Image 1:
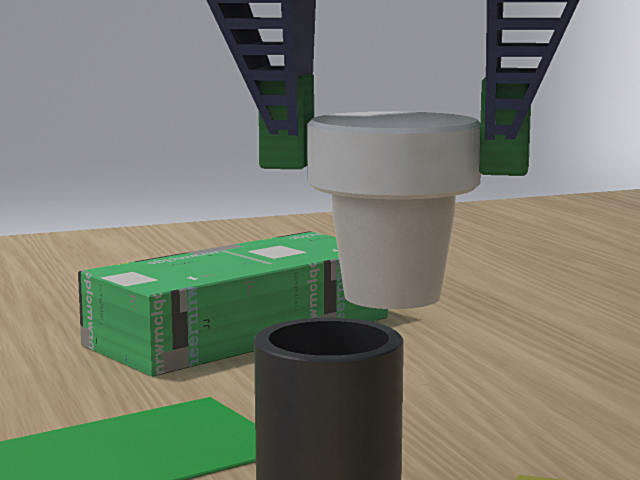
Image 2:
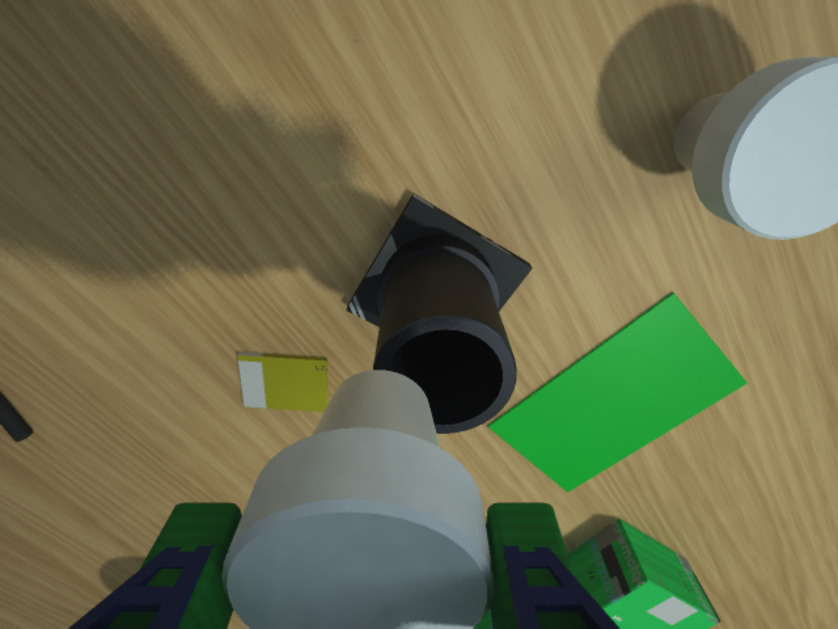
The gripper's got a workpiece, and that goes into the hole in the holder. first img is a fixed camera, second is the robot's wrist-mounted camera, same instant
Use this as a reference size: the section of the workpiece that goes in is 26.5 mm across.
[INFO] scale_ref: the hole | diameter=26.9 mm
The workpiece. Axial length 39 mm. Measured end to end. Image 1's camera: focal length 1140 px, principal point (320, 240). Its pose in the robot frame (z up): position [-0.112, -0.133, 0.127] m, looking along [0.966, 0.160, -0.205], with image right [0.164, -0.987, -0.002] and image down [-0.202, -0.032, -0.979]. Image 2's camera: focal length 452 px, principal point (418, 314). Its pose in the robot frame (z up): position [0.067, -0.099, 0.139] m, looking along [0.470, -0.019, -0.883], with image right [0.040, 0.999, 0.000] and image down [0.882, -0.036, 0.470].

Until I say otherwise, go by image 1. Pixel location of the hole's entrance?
(328, 337)
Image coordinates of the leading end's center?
(392, 296)
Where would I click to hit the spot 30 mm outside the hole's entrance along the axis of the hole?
(328, 205)
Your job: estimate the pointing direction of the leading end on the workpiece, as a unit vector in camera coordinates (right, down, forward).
[0.00, 0.98, 0.20]
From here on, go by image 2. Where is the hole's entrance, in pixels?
(444, 380)
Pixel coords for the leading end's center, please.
(380, 410)
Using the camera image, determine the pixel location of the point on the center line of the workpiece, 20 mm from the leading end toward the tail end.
(371, 487)
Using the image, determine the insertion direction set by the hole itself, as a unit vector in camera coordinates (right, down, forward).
[0.00, -0.47, 0.88]
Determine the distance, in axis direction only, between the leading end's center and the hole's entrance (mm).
10
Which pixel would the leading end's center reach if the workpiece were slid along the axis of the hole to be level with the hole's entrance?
(383, 382)
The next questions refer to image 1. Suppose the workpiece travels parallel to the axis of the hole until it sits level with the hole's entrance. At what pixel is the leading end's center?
(391, 340)
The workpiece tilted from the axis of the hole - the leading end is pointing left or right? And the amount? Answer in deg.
0.0°
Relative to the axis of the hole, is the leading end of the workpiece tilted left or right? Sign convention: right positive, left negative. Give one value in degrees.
0.0
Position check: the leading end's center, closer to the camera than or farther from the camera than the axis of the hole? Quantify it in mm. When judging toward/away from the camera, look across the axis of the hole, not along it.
2 mm closer
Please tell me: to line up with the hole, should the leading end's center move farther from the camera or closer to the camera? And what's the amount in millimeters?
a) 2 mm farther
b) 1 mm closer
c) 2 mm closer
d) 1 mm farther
a
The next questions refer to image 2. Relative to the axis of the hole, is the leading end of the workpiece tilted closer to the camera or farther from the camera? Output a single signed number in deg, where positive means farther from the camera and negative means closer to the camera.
0.0
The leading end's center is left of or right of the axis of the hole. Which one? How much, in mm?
14 mm left
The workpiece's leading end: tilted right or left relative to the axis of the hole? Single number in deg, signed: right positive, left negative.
0.0
